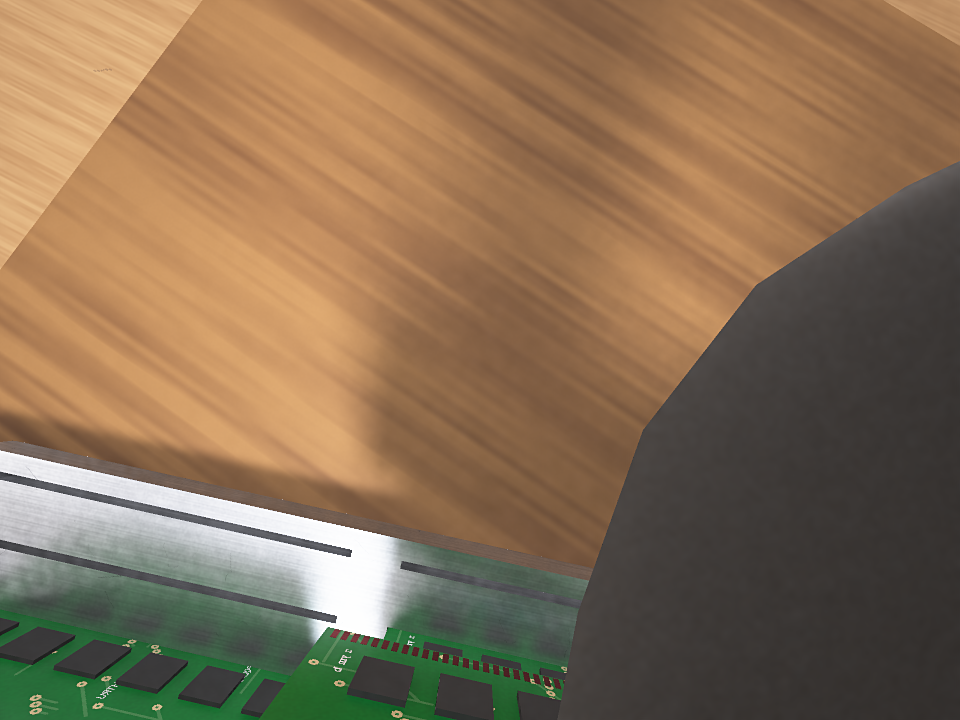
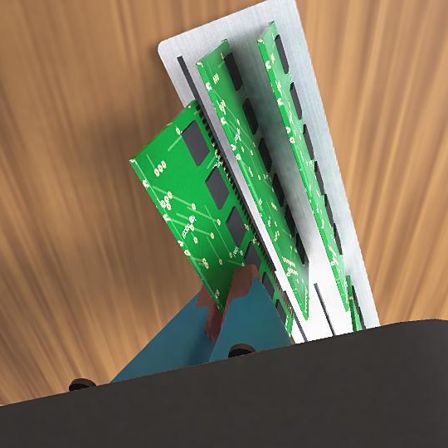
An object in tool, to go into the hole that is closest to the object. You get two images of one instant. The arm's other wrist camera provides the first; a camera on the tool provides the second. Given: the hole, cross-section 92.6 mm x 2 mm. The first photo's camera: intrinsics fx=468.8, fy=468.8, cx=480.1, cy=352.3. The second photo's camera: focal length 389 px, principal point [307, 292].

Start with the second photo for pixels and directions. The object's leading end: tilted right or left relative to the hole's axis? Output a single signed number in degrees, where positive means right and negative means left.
4
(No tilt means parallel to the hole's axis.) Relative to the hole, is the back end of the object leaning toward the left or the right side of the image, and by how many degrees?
Toward the left side, 4 degrees
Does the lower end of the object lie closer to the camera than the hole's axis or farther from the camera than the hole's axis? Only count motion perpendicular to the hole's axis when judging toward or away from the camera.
farther
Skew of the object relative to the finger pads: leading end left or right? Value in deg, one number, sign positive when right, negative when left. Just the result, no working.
5
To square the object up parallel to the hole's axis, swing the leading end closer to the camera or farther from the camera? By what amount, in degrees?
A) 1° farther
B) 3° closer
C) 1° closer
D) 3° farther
D
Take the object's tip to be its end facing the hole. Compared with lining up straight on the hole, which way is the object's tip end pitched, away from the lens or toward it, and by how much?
Toward the lens, 3°
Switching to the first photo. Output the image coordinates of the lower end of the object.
[553, 681]
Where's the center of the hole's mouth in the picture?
[583, 605]
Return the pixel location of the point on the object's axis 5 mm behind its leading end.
[558, 696]
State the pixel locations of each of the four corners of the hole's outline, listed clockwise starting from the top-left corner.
[409, 562], [762, 640], [761, 649], [407, 570]
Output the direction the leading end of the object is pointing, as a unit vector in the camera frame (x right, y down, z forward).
[-0.01, 0.16, 0.99]
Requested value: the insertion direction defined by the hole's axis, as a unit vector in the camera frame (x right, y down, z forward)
[0.01, 0.07, 1.00]
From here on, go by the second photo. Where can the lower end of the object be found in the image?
[253, 228]
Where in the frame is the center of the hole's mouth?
[235, 183]
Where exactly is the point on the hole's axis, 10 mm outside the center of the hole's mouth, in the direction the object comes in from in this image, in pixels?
[232, 194]
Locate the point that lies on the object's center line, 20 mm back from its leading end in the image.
[242, 260]
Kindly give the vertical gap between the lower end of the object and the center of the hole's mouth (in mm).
23.1
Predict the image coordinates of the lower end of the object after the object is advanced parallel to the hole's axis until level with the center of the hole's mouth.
[259, 200]
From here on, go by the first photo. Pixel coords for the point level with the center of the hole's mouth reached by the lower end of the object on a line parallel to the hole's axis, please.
[540, 623]
